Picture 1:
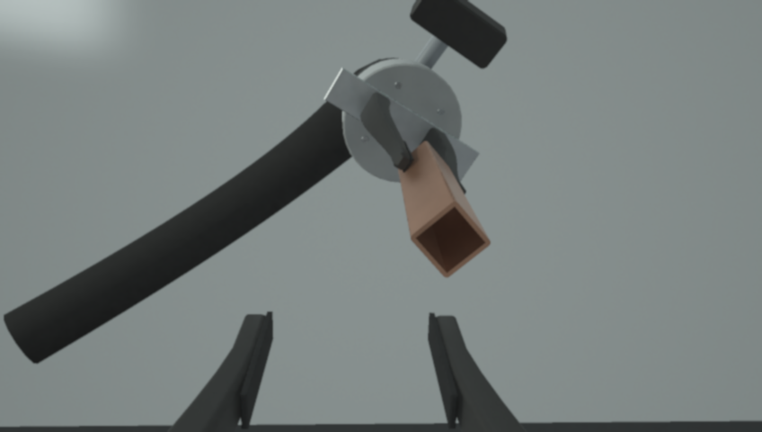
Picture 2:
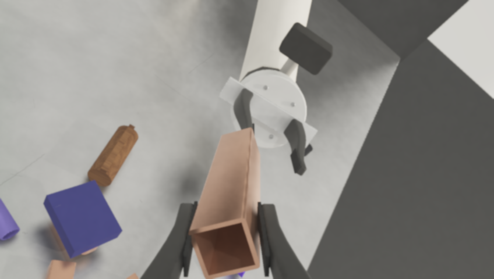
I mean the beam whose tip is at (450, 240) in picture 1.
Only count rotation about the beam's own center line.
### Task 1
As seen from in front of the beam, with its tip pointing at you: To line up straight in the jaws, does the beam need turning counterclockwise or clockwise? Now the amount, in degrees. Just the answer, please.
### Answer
18 degrees counterclockwise
